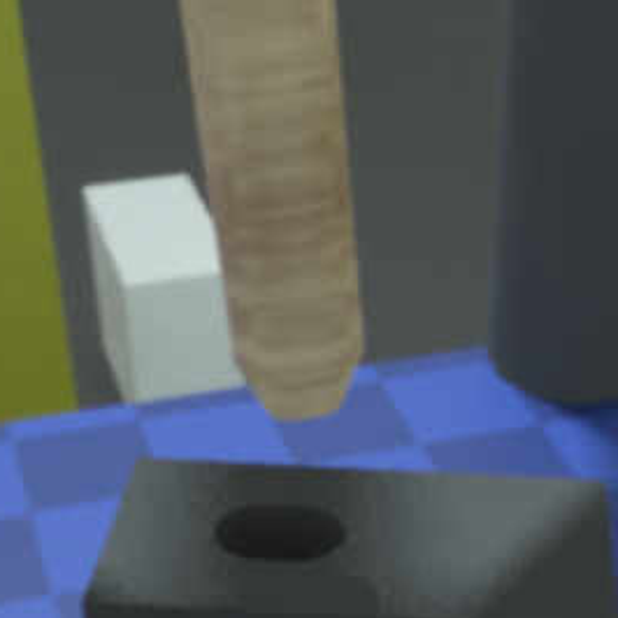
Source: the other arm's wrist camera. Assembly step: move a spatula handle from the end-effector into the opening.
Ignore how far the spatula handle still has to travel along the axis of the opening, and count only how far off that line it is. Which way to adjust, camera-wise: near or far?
Far.

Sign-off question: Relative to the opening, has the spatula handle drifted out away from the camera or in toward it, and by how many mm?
In toward the camera, 1.5 mm

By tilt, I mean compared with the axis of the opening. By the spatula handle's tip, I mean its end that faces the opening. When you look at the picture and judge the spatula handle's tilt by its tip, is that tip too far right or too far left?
The tip is too far right.

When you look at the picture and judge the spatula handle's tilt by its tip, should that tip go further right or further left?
The tip should go further left.

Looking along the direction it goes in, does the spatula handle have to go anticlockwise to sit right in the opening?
No

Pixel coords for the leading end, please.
(304, 404)

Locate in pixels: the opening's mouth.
(279, 532)

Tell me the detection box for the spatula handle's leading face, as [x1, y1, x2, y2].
[266, 388, 342, 420]

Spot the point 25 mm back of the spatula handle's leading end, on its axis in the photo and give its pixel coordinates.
(261, 30)

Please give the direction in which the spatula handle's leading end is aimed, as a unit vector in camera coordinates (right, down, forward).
[0.06, 0.77, 0.64]

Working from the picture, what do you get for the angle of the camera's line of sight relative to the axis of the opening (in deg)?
57°

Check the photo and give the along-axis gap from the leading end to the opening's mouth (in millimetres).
11.5 mm

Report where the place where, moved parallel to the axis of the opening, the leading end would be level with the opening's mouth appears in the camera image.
(306, 542)
